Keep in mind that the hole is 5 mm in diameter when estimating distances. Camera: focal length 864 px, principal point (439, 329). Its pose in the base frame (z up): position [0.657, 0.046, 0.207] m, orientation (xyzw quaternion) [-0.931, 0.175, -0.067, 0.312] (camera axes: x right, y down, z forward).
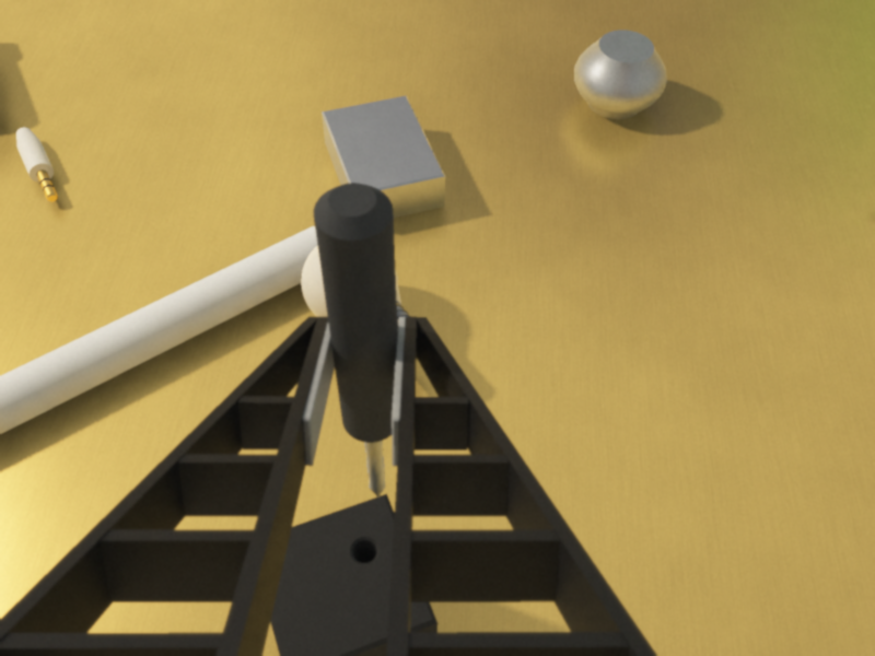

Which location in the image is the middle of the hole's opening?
(364, 550)

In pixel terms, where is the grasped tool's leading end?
(378, 496)

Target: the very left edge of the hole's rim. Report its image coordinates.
(352, 552)

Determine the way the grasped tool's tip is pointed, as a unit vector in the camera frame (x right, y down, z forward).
[-0.02, 0.61, 0.80]

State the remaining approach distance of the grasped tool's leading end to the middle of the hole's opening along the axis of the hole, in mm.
13.9 mm

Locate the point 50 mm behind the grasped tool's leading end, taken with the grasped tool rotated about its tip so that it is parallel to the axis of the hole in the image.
(365, 345)

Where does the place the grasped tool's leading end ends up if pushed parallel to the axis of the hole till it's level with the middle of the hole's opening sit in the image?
(381, 526)

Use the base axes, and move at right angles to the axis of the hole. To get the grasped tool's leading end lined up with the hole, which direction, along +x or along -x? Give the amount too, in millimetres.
-x, 4.9 mm

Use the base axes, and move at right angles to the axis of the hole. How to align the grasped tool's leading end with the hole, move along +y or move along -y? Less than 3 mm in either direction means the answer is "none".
-y

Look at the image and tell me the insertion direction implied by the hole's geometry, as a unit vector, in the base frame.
[0.00, 0.00, -1.00]

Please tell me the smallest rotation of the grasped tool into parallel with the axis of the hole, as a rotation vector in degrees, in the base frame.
[0, 0, 0]

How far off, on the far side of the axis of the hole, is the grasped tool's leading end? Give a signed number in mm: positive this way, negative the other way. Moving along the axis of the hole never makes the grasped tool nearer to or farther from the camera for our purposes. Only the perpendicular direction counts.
4.8
